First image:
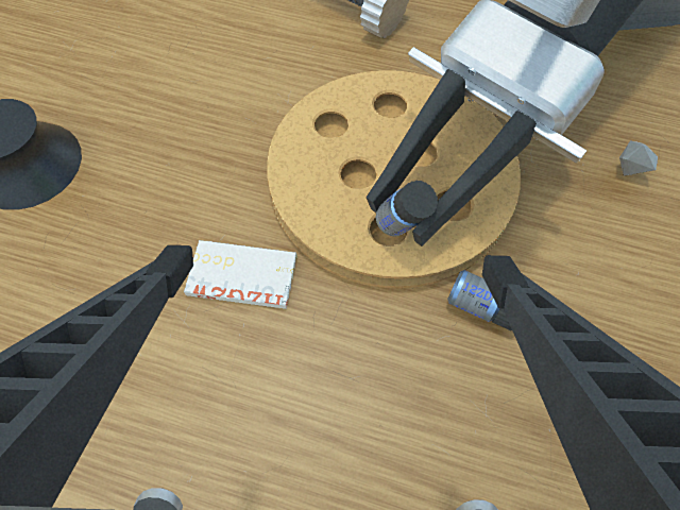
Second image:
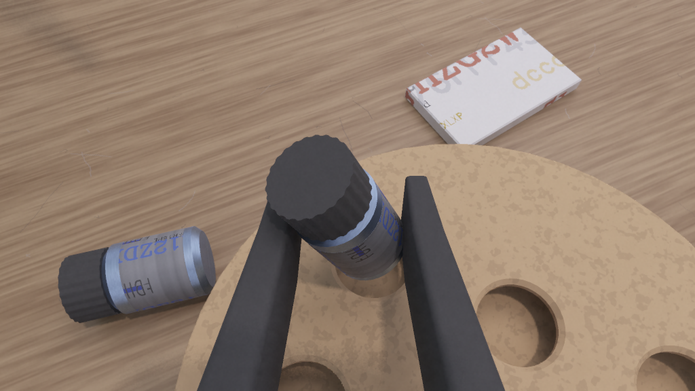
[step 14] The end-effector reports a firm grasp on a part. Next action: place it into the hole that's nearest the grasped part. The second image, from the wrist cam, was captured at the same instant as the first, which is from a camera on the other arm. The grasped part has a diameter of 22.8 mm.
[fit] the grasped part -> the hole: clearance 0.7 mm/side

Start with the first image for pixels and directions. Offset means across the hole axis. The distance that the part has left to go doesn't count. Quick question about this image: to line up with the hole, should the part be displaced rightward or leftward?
It should be displaced leftward.
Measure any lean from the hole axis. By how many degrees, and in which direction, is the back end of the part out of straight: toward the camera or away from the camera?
12.2°, toward the camera
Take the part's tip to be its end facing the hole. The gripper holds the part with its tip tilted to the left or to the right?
The tip is tilted to the left.
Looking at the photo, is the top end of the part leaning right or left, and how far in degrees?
Right, 17.9°
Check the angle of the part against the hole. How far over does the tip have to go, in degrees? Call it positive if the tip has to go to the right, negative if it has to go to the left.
+17.9°
